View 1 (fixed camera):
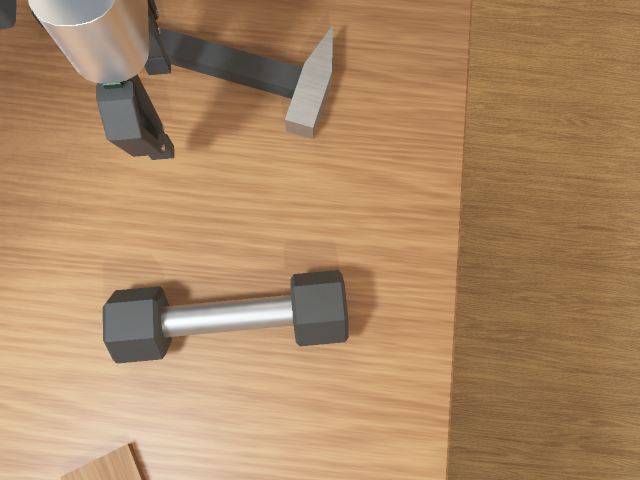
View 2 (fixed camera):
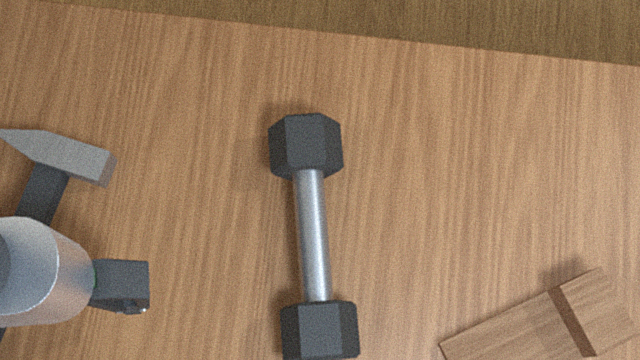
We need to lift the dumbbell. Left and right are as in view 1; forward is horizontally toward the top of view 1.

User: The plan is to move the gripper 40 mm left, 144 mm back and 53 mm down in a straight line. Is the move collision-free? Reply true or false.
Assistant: false
